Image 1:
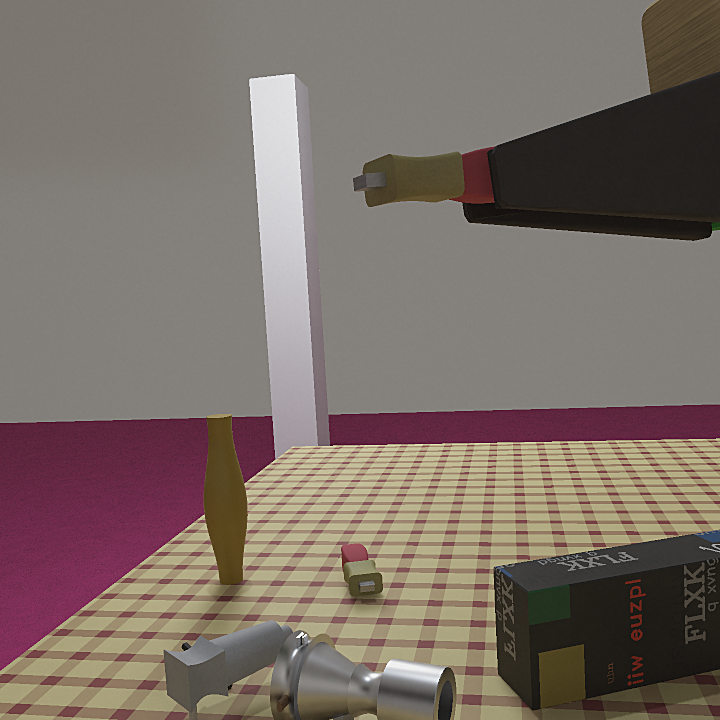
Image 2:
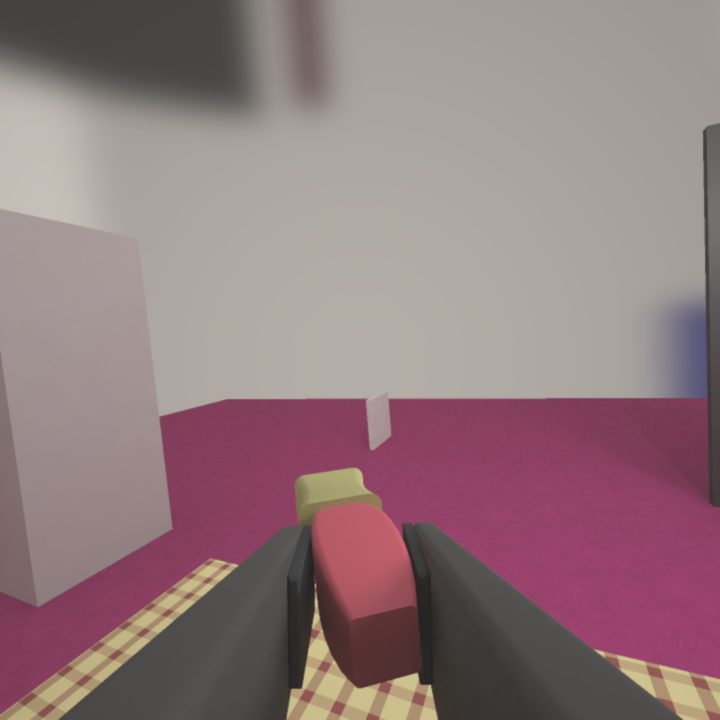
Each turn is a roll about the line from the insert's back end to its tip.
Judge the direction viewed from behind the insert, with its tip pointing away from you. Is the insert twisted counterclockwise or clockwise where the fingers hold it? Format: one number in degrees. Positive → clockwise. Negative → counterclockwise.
-4

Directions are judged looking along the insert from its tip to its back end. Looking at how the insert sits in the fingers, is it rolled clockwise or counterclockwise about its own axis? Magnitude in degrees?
4° clockwise

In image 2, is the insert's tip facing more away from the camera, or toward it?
Away

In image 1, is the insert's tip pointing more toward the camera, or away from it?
Toward

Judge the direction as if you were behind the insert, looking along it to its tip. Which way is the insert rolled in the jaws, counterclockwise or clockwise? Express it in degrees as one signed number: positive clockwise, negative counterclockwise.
-4
